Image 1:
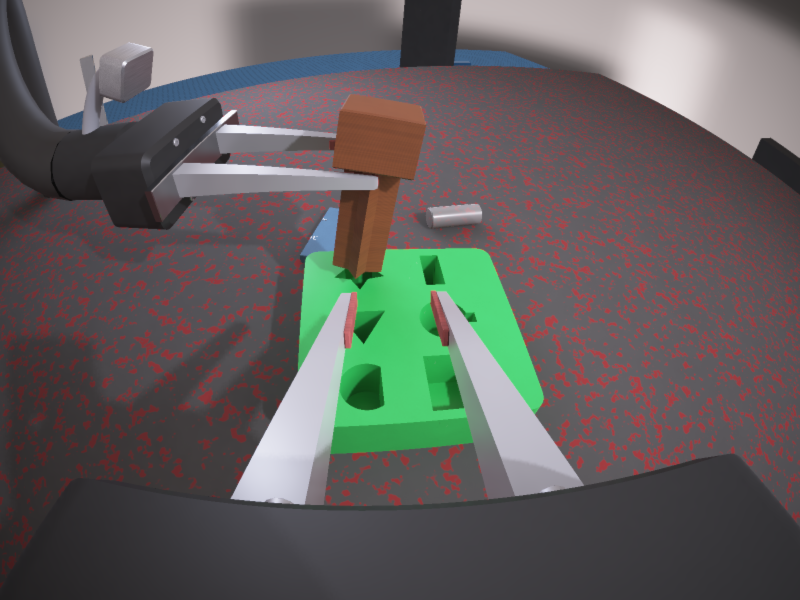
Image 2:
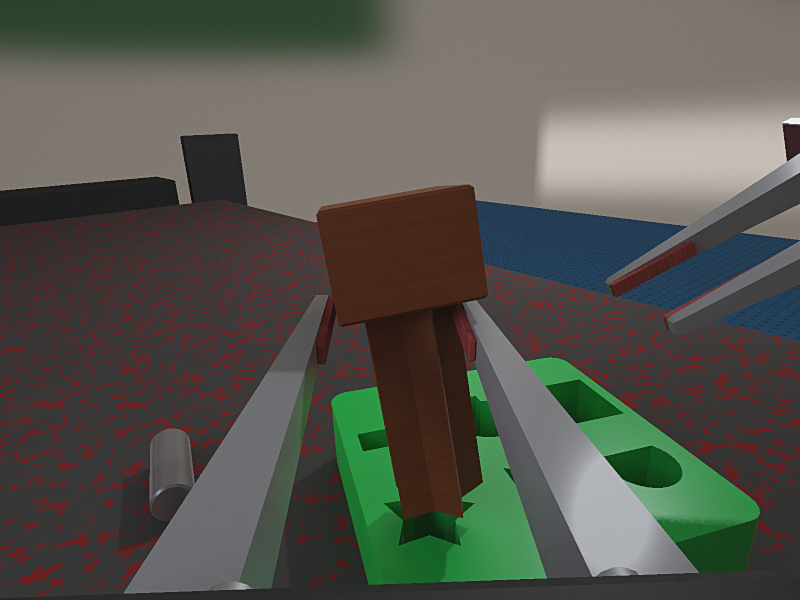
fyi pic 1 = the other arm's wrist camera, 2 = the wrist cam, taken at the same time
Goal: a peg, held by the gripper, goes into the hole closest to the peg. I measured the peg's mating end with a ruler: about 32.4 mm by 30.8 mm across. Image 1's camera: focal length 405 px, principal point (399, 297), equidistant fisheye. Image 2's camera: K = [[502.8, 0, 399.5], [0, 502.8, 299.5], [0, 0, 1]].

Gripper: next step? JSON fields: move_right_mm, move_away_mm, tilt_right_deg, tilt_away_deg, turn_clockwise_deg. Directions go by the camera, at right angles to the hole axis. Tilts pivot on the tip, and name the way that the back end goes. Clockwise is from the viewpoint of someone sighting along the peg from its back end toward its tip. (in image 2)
{"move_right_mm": -3.3, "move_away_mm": 0.1, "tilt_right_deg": 8, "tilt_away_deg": -6, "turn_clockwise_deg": -7}
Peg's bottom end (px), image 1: (357, 264)
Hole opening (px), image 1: (358, 271)
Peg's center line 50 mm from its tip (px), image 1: (368, 197)
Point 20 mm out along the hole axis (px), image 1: (358, 248)
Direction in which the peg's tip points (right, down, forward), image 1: [-0.19, 0.76, 0.62]
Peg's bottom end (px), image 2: (437, 495)
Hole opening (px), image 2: (429, 514)
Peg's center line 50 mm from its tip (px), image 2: (415, 365)
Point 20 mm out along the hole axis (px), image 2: (427, 468)
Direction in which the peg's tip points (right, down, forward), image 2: [0.17, 0.96, 0.23]
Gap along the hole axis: 0.0085 m
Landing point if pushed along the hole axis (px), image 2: (438, 514)
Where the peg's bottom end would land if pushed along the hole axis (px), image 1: (357, 274)
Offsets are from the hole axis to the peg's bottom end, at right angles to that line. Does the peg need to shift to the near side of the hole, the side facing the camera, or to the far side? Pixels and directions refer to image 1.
far
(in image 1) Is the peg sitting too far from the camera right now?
No
